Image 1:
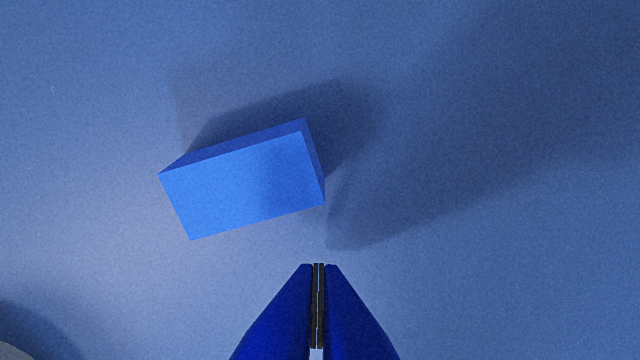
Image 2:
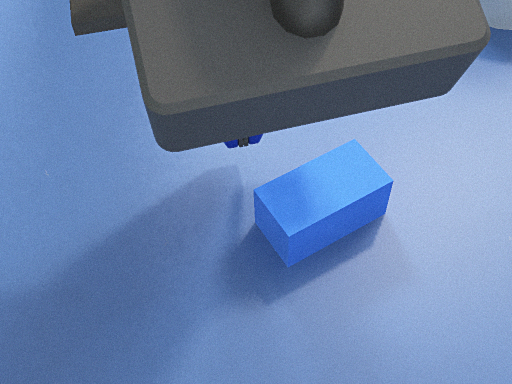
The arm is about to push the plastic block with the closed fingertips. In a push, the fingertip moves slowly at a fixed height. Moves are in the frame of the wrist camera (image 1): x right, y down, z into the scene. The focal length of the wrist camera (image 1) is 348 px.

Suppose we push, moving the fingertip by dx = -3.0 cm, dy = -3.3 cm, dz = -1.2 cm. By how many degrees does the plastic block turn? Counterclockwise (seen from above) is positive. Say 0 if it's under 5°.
-19

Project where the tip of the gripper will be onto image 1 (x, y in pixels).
[236, 198]
